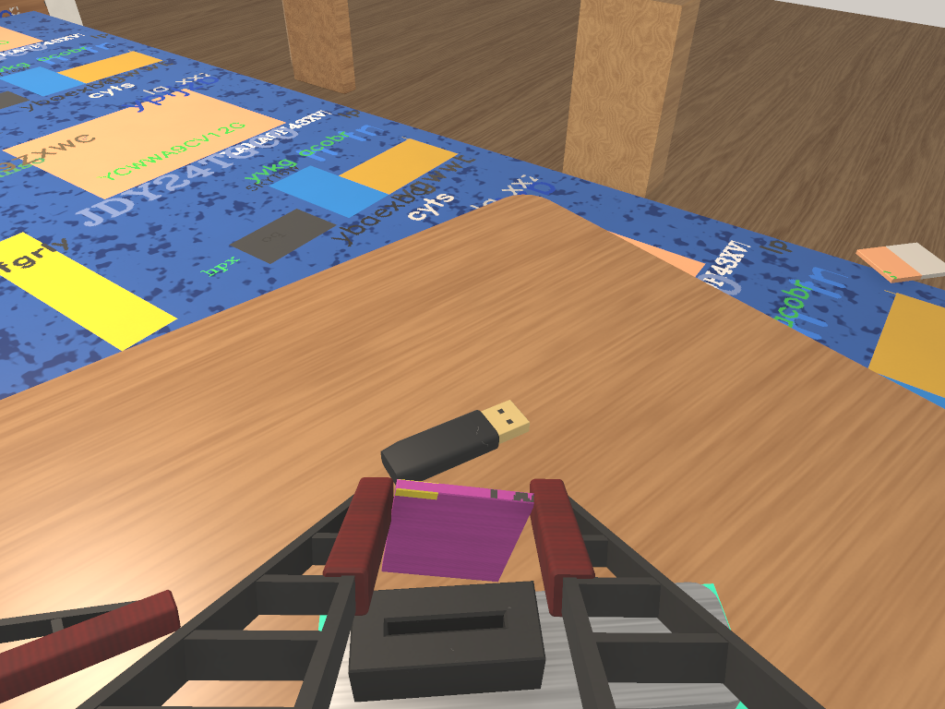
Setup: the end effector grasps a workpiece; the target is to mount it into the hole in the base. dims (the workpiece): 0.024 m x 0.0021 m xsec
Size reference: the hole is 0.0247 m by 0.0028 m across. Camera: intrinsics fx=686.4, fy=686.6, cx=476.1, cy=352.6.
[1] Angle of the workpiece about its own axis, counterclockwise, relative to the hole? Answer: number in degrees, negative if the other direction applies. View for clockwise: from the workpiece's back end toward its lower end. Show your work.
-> Across its lower end, its midline runs from (381, 567) to (497, 577)
Matched to the hole, that would run from (381, 571) to (497, 573)
So it's rolled about 4° clockwise
So: -4

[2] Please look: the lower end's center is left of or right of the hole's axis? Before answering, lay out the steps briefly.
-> Lower end at (440, 572), hole at (446, 623)
Gap along the axis ≈ 10.9 mm
Pushed straight in, it lands at (441, 600)
Its miss has a component of 4.3 px left
Scale that way ≈ 4.72 px/mm
Offset = 4.3 / 4.72 = 0.9 mm
So: Left

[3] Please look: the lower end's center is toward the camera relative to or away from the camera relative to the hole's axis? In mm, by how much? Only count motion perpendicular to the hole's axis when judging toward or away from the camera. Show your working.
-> Lower end at (440, 572), hole at (446, 623)
Gap along the axis ≈ 10.9 mm
Pushed straight in, it lands at (441, 600)
Its miss has a component of 23.2 px away from the camera
Scale that way ≈ 4.4 px/mm
Offset = 23.2 / 4.4 = 5.3 mm
So: Away, 5.3 mm

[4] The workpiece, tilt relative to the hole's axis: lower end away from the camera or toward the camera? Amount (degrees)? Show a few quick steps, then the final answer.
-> Lower end at (440, 572)
30 mm back along its center line: (464, 497)
If it were straight, that would be at (437, 478)
The difference has a component of 17.6 px toward the camera
At about 4.56 px/mm, that's 17.6 / 4.56 = 3.9 mm
Its back end leans asin(3.9 / 30) = 7° that way, so its lower end points away from the camera
So: Away, 7°

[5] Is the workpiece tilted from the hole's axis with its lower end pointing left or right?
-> Left

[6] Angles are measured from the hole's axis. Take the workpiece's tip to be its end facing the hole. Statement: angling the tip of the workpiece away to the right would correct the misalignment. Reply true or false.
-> true
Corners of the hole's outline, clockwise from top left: (386, 620), (503, 613), (505, 625), (386, 633)
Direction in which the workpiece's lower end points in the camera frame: [-0.18, 0.67, 0.72]
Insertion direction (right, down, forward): [-0.02, 0.76, 0.65]
